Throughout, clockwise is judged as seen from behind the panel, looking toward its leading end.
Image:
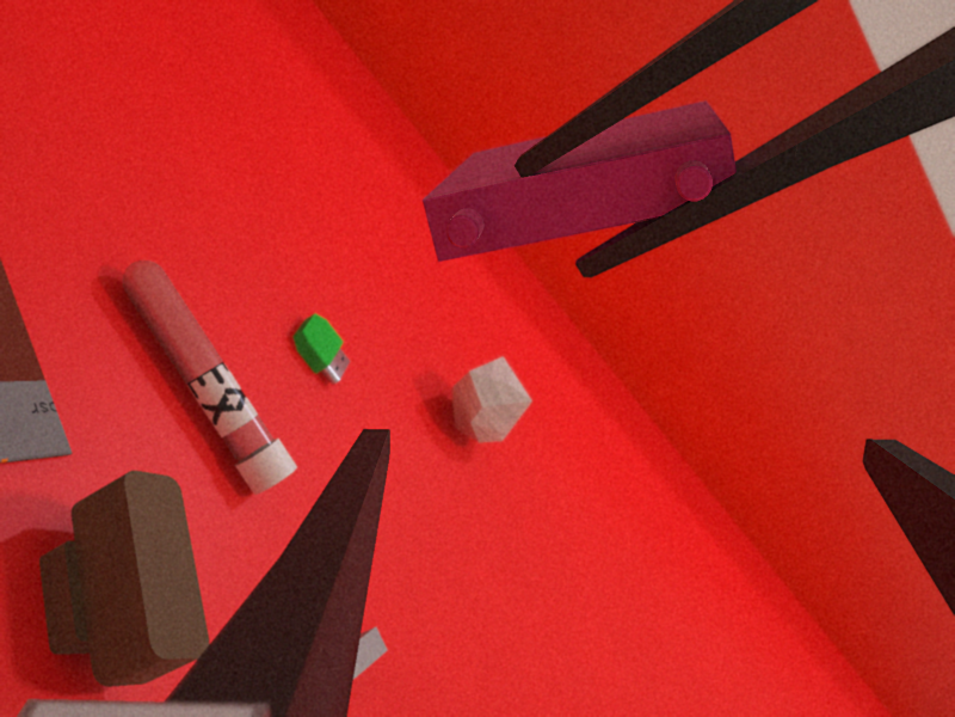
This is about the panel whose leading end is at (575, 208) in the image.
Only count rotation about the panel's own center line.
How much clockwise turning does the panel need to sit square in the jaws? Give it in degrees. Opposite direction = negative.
19.5
